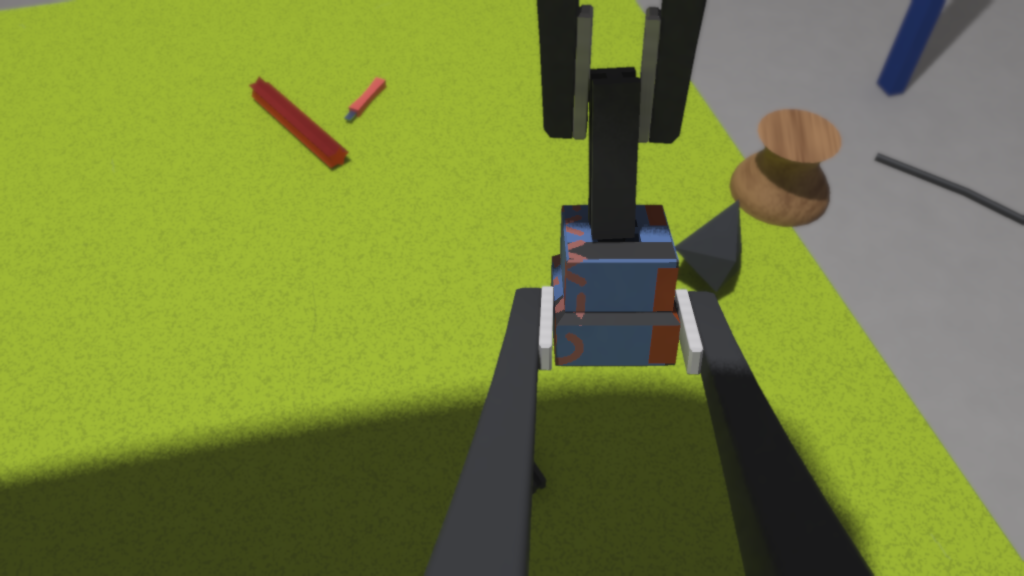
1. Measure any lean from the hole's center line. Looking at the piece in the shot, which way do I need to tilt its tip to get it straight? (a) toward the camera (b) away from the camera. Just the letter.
b

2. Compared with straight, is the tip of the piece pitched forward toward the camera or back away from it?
The tip is pitched forward toward the camera.

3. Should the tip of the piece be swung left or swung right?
It should be swung left.

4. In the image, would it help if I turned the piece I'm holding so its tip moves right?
No

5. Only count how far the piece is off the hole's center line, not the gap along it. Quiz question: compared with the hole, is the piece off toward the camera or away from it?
Toward it

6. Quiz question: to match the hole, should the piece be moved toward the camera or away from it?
Away from it

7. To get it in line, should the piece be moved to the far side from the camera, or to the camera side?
To the far side from the camera, 0.7 mm.

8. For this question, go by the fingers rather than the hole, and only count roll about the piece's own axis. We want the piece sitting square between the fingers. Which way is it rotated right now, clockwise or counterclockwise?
Right now it's rotated counterclockwise, by 8°.

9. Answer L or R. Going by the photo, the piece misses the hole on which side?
L

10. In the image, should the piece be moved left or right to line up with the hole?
Right

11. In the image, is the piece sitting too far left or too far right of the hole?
Left
